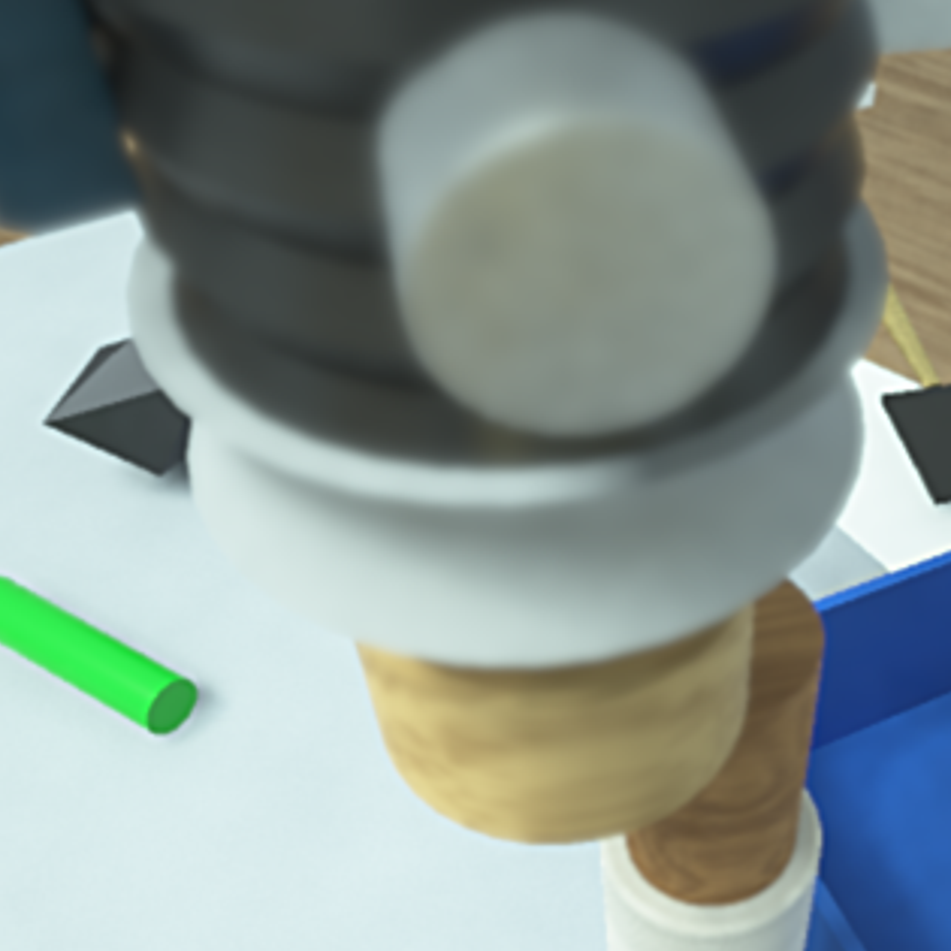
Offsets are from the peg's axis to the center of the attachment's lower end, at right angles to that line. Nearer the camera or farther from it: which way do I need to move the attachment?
Farther from it.
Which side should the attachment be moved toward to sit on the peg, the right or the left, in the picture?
right
